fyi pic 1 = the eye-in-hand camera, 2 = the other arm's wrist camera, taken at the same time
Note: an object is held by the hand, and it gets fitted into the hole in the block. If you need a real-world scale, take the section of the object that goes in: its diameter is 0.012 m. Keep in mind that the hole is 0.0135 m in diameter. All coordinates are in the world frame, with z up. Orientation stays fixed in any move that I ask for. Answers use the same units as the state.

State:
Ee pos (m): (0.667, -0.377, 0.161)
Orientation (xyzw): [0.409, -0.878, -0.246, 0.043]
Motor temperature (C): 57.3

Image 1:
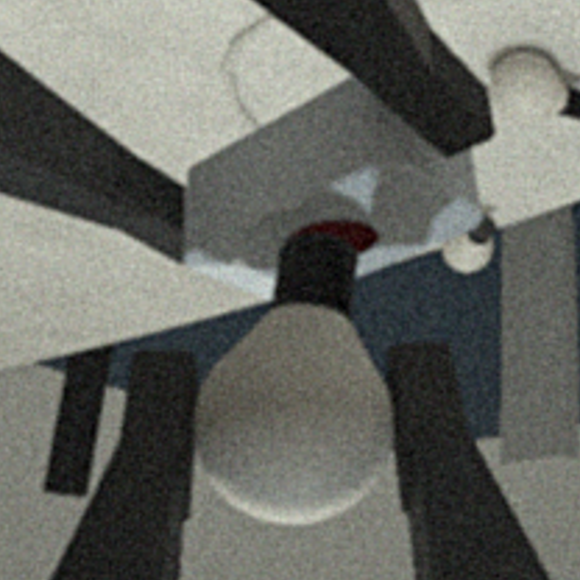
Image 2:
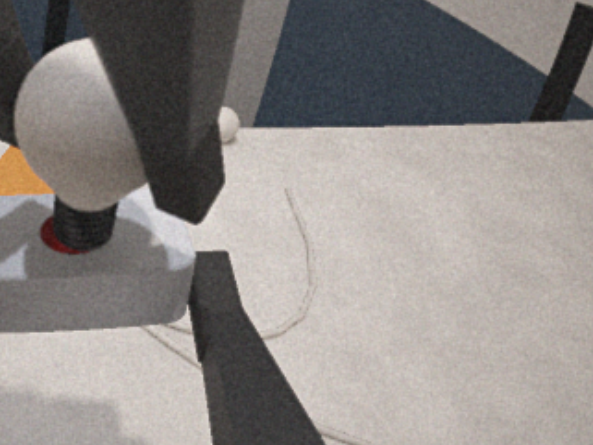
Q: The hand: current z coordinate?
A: 0.161 m
